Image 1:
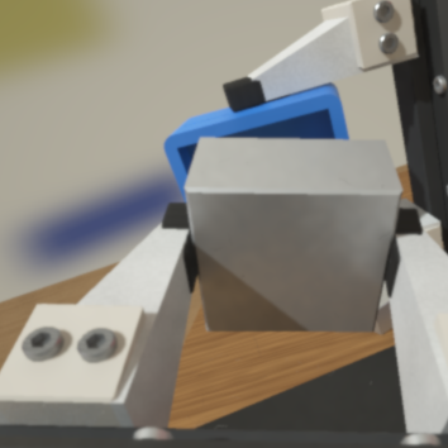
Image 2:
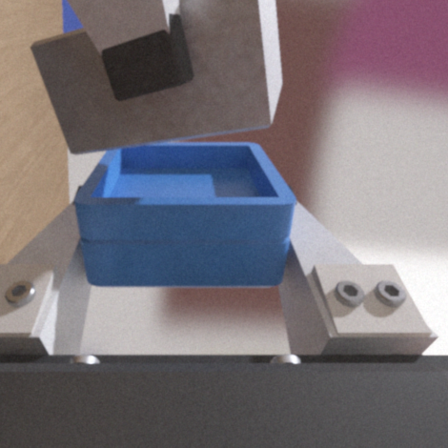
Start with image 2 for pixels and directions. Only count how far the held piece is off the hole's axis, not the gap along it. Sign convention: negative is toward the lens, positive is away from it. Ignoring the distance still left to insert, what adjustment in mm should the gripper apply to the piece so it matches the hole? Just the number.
7

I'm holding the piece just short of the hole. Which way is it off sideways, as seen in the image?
Right.

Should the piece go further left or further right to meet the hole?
left

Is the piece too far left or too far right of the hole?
right

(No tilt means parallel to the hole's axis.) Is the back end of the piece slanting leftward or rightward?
It slants leftward.

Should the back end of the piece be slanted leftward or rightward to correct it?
It should be slanted rightward.

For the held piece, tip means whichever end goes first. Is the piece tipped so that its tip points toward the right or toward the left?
Its tip points toward the right.
